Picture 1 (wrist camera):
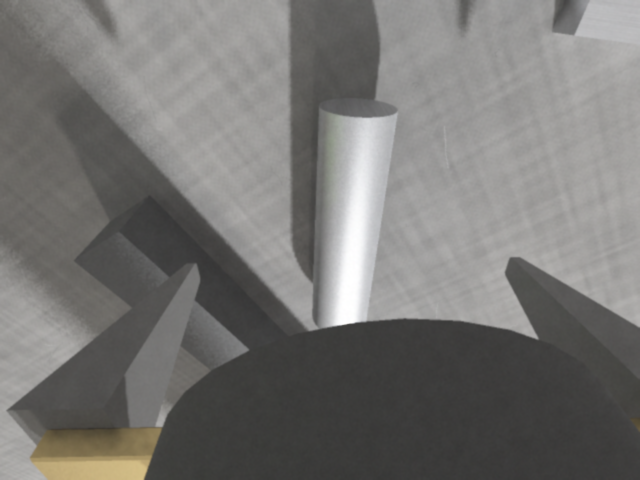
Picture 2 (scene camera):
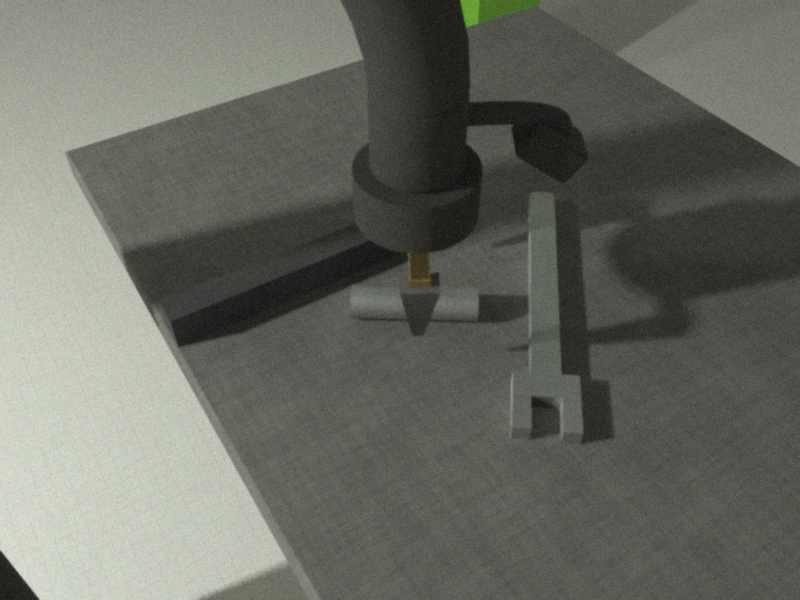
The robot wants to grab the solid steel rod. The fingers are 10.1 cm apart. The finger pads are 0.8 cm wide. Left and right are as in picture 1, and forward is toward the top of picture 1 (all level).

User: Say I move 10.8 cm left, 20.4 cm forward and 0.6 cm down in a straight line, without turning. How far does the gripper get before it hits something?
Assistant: All the way
